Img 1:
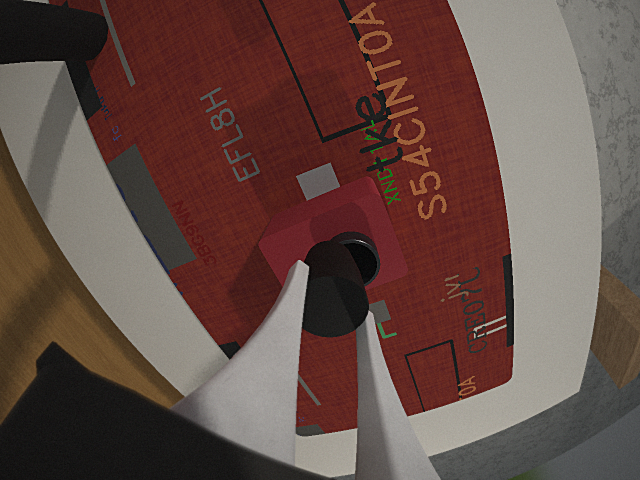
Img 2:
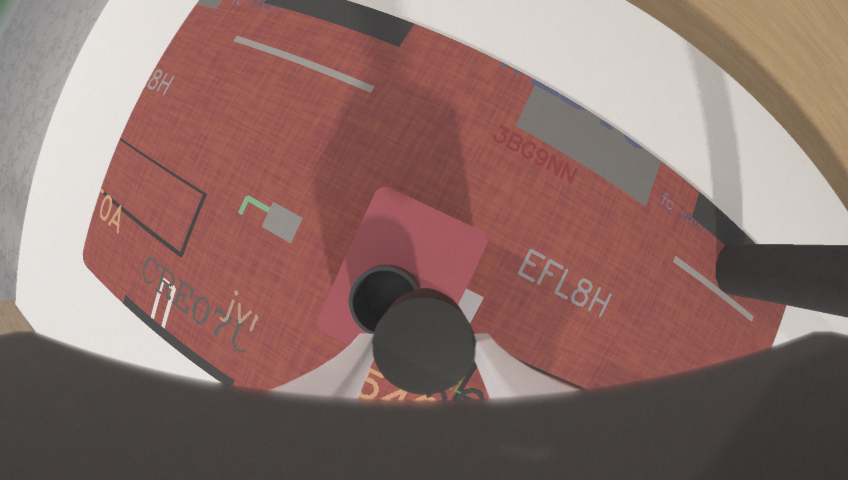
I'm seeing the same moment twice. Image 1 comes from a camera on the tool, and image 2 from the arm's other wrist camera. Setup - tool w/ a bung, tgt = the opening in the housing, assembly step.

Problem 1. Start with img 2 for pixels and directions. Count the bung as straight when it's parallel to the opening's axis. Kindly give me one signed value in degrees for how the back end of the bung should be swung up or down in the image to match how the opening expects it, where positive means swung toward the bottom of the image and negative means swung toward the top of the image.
-2°
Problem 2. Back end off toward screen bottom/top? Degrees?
Toward screen bottom, 2°
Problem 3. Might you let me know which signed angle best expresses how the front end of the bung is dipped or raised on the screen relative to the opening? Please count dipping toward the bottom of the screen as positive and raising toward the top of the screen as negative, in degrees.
-2°
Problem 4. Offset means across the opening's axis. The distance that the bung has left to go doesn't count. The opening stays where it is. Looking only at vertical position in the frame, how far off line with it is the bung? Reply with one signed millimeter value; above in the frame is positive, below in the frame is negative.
-2 mm
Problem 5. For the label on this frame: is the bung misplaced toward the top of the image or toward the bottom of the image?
Bottom
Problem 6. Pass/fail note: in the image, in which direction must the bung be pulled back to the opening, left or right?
Left
